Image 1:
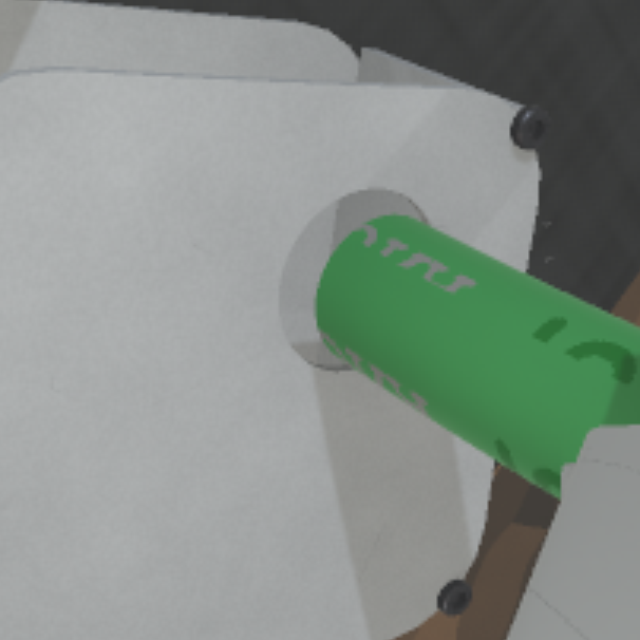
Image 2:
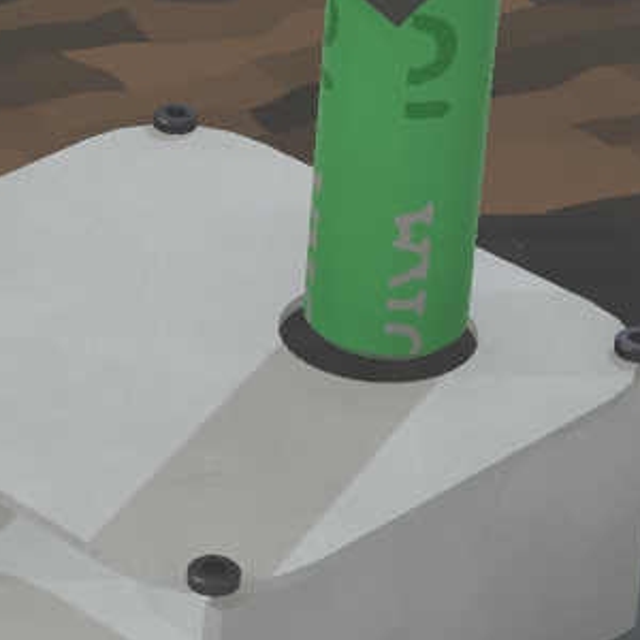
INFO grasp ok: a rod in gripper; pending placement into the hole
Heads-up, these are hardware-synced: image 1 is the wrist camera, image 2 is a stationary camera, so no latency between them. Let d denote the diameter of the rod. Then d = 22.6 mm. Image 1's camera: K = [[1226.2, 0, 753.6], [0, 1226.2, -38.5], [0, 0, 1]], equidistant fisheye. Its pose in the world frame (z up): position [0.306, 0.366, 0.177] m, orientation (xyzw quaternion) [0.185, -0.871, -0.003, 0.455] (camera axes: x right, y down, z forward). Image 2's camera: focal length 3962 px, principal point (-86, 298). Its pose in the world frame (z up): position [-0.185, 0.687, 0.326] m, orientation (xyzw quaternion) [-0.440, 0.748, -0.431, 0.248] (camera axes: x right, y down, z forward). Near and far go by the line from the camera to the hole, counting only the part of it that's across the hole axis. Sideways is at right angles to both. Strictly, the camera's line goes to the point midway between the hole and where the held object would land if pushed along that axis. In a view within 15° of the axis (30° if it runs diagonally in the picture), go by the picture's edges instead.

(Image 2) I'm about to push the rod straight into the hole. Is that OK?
Yes. It's lined up and straight, so guide it straight in.
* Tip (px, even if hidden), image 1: (373, 286)
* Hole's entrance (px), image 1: (360, 281)
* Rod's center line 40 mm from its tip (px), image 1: (575, 400)
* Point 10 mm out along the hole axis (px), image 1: (403, 308)
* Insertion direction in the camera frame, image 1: [-0.79, -0.17, 0.59]
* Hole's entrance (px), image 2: (378, 330)
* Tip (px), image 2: (384, 325)
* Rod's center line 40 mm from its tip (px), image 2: (407, 65)
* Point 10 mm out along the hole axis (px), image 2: (383, 268)
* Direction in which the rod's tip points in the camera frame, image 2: [-0.02, 0.86, 0.50]
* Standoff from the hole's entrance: 1 mm
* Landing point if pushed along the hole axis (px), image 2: (383, 334)
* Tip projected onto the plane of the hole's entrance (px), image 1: (367, 282)
